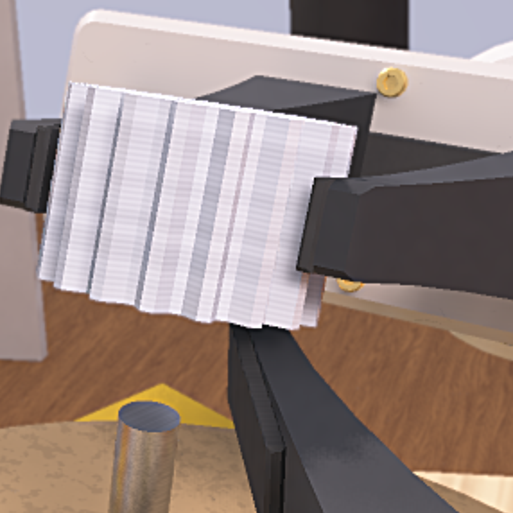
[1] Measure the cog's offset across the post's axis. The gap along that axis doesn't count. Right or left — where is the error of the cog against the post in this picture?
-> Right
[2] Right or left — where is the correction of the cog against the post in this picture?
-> Left
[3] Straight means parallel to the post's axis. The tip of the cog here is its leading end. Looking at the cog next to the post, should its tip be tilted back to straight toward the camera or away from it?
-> Its tip should be tilted back away from the camera.
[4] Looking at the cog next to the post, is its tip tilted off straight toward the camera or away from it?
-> Its tip is tilted off toward the camera.
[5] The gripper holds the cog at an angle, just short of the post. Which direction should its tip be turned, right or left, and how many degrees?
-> Right, 4 degrees
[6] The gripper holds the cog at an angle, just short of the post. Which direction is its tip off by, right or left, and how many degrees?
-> Left, 4 degrees
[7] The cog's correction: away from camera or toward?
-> Toward the camera.
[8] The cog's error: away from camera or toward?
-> Away from the camera.
